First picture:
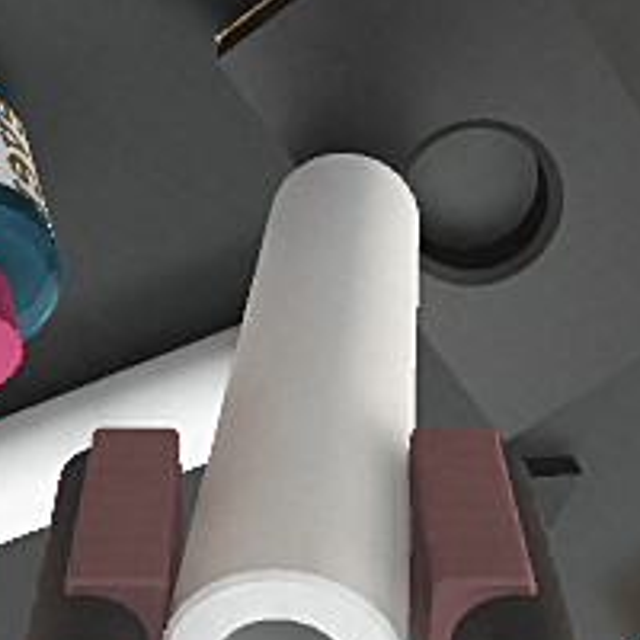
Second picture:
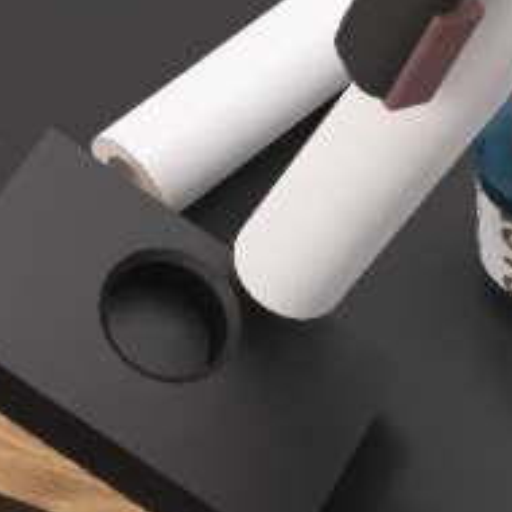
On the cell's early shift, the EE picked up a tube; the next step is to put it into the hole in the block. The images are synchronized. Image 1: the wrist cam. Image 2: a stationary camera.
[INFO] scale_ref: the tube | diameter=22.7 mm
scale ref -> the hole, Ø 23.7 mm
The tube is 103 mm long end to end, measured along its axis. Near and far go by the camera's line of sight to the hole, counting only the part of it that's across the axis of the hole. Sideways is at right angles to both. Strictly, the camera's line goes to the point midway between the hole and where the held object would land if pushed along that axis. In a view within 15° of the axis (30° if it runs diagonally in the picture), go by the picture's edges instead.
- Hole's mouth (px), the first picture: (476, 205)
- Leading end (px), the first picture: (344, 224)
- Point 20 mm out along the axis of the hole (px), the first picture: (494, 247)
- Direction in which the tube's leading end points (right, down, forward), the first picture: [0.10, -0.51, 0.85]
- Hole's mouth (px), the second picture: (170, 314)
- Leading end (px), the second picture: (289, 266)
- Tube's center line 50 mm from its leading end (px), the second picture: (403, 122)
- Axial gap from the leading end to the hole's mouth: 10 mm
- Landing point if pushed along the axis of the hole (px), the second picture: (271, 288)
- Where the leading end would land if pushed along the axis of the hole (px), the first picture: (341, 203)
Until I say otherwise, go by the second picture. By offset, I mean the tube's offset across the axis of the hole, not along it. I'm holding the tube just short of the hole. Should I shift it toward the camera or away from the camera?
I should shift it toward the camera.
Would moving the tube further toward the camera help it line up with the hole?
Yes
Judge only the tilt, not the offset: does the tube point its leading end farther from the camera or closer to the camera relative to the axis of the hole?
Closer
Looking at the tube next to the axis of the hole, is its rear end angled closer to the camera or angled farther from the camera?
Farther
